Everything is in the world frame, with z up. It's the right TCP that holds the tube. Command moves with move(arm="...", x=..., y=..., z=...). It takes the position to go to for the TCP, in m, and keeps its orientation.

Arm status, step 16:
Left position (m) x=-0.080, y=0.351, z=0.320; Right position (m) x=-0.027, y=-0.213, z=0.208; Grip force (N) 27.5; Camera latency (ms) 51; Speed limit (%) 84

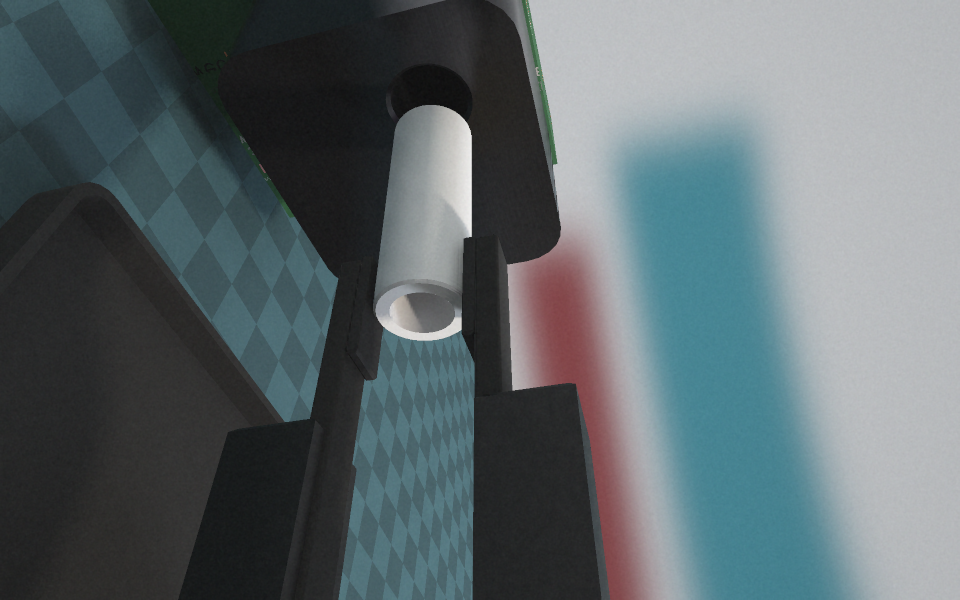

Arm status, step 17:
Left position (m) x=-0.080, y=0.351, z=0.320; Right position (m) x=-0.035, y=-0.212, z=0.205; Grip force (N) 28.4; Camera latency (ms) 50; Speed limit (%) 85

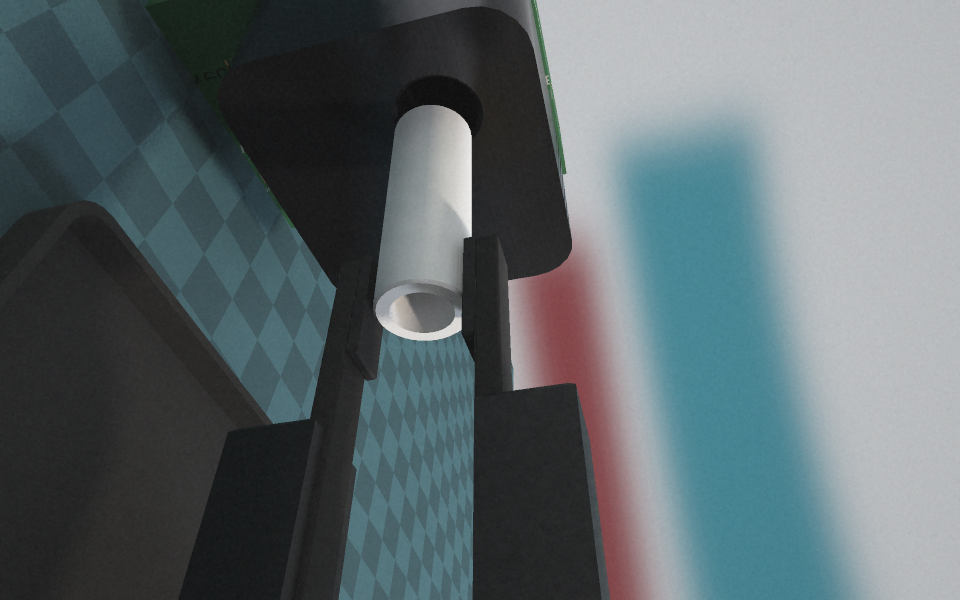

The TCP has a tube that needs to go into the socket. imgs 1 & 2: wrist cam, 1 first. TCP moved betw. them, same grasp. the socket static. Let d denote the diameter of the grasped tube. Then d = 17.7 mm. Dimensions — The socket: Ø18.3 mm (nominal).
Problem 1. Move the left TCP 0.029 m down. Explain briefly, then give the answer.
Now at x=-0.080, y=0.351, z=0.320
Move by x=0.000, y=0.000, z=-0.029
x: -0.080 + 0.000 = -0.080
y: 0.351 + 0.000 = 0.351
z: 0.320 - 0.029 = 0.291
=> move(arm="left", x=-0.080, y=0.351, z=0.291)
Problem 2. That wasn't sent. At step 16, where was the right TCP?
x=-0.027, y=-0.213, z=0.208
